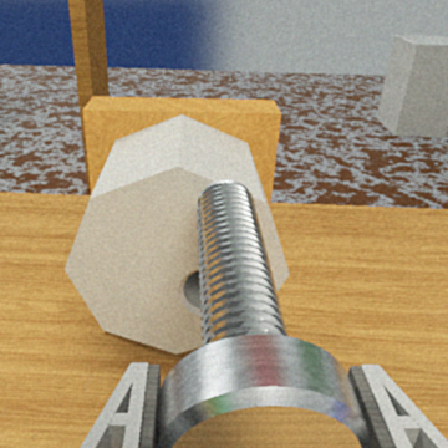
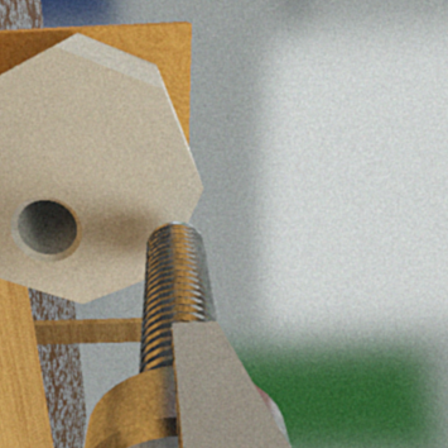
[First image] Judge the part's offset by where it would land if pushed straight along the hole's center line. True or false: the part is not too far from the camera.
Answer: True
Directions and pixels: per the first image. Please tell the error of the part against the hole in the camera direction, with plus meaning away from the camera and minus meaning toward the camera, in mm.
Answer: -44.2 mm
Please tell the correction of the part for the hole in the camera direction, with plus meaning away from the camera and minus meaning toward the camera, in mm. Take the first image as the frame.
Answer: +44.2 mm
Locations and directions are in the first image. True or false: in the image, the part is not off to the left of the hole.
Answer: True
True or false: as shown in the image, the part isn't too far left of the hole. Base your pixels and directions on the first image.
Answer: True
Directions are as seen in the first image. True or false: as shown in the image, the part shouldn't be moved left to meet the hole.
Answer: False
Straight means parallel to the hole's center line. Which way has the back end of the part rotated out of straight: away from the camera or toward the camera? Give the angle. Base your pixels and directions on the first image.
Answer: Away from the camera, 3°
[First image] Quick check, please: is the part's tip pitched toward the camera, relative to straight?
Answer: Yes
